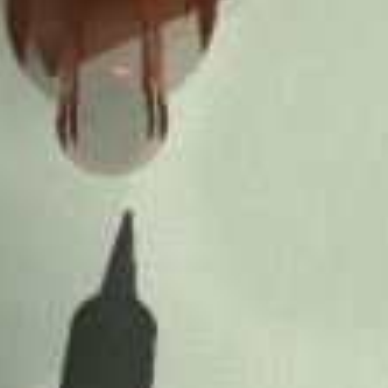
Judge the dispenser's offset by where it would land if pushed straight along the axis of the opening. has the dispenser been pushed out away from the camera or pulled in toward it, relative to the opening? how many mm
pushed out away from the camera, 7.4 mm
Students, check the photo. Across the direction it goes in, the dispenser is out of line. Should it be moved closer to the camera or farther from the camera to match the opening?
Closer
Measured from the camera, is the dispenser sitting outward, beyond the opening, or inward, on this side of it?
Outward
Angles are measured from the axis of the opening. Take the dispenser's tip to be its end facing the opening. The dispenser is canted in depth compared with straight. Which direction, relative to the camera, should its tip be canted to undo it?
Toward the camera
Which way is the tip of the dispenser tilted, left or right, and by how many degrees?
Right, 4 degrees
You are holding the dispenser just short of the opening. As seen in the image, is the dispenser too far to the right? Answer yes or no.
Yes
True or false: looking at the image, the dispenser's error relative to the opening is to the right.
True
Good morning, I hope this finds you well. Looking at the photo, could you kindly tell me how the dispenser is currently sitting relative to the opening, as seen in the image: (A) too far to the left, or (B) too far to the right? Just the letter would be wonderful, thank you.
B
